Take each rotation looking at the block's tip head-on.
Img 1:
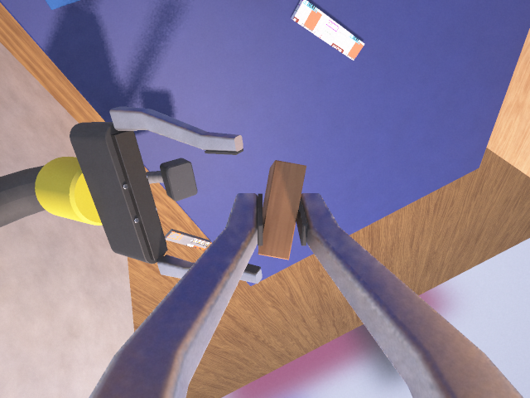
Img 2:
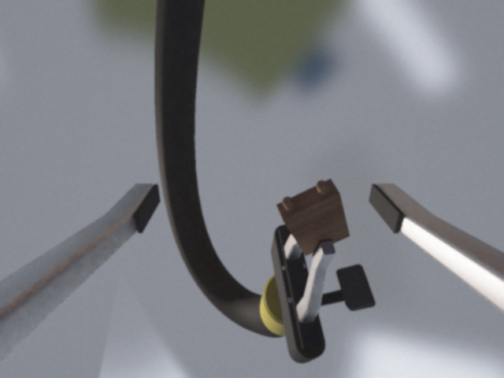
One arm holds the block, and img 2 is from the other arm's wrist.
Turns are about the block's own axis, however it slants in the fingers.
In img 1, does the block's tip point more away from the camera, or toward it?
away
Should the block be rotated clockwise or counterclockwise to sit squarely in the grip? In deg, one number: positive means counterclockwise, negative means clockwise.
-10
